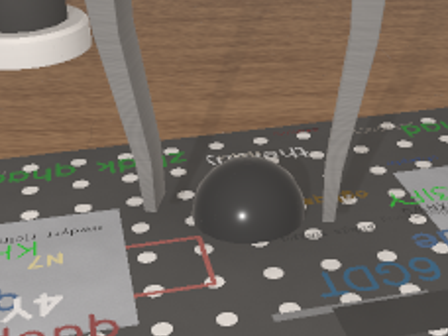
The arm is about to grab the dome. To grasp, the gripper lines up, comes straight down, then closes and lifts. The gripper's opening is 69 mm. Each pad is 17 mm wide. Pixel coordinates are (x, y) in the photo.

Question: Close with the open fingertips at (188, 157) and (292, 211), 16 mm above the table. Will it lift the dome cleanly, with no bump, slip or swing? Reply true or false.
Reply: false
